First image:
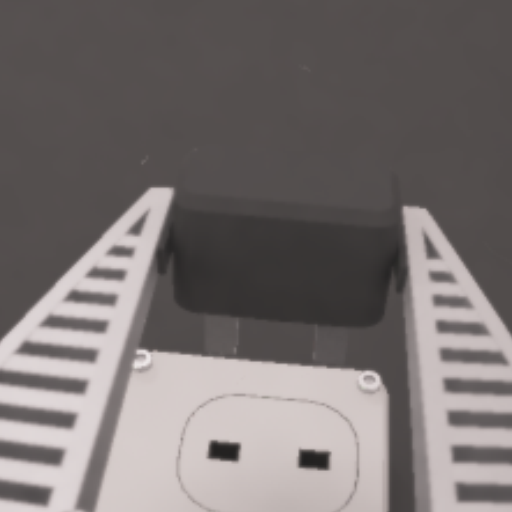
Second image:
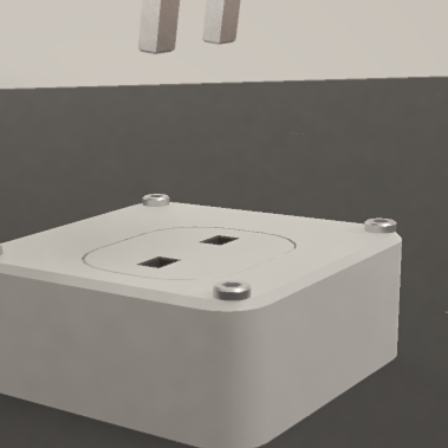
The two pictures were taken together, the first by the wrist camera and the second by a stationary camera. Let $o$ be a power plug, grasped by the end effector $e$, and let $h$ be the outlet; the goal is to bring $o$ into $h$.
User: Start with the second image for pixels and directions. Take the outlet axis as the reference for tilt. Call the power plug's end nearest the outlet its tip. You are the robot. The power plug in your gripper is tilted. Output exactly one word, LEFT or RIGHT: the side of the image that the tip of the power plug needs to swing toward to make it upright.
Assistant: RIGHT
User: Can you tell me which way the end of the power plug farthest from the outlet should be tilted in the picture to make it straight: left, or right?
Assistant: Left
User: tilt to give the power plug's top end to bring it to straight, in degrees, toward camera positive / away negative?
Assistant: -5°
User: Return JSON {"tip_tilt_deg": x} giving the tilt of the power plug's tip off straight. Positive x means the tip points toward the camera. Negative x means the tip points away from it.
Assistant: {"tip_tilt_deg": -5}
